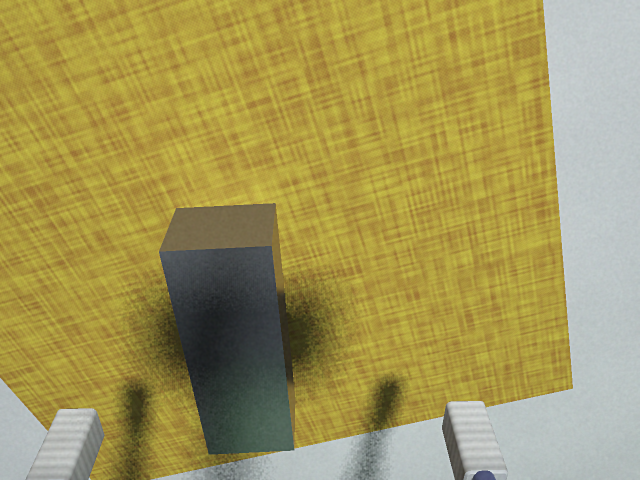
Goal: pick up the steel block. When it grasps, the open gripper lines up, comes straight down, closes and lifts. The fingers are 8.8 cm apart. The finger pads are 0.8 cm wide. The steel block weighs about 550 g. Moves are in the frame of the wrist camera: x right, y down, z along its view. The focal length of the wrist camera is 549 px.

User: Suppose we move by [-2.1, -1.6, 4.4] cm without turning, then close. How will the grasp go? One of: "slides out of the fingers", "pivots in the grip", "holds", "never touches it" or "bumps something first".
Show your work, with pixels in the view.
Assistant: Open fingertips: [91, 331] and [353, 326]
Their height above the table: 1.2 cm
Way in: clear.
The fingers overlap it by 1.2 cm from their tips.
Width at the pads: 3.1 cm
Once gripped, the pads press on it head-on.
Weight: about 550 g
Center of mass: [239, 338], 0.4 cm horizontally from the middle of where it's gripped
The pads can hold that.
Answer: holds
